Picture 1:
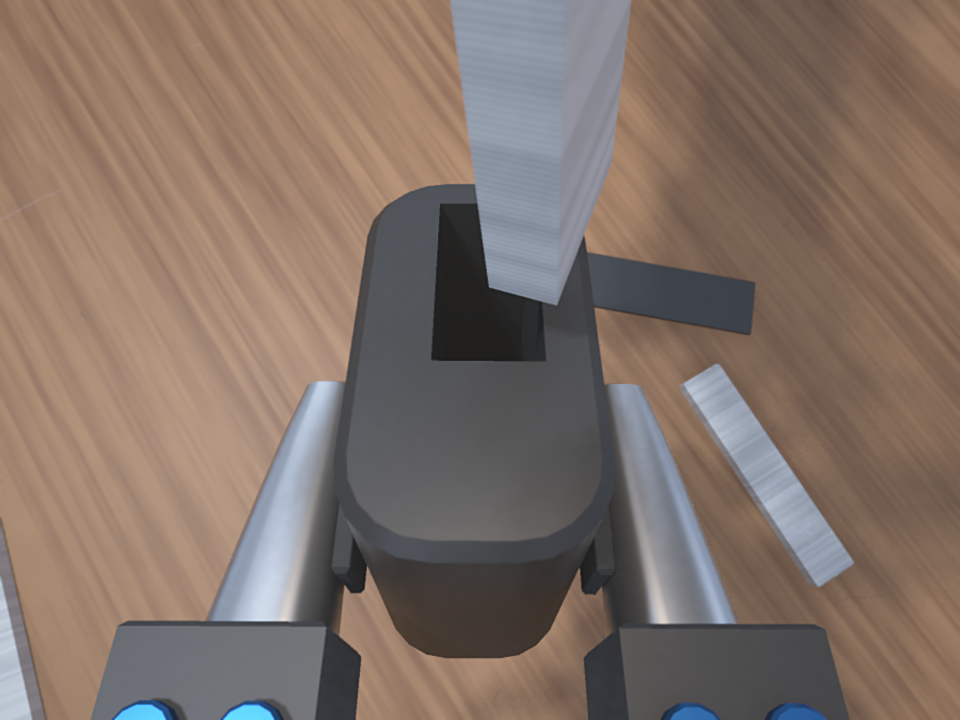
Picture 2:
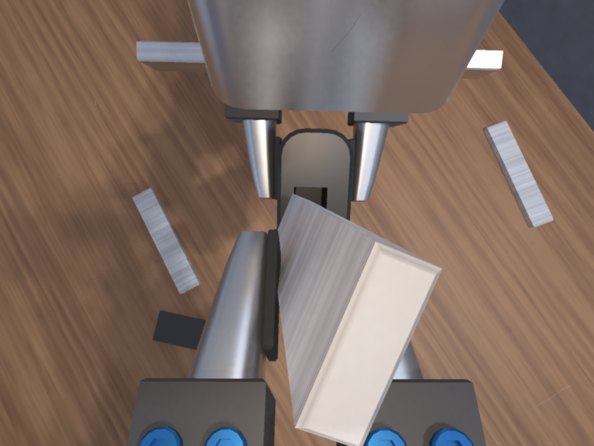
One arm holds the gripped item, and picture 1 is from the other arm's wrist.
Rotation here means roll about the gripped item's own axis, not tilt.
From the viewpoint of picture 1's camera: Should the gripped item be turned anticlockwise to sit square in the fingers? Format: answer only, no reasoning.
yes
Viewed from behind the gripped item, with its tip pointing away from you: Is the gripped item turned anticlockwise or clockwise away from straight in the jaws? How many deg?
clockwise, 23°
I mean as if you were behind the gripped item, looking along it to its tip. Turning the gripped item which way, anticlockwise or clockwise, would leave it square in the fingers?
anticlockwise
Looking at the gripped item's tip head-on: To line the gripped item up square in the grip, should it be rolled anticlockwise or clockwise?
clockwise
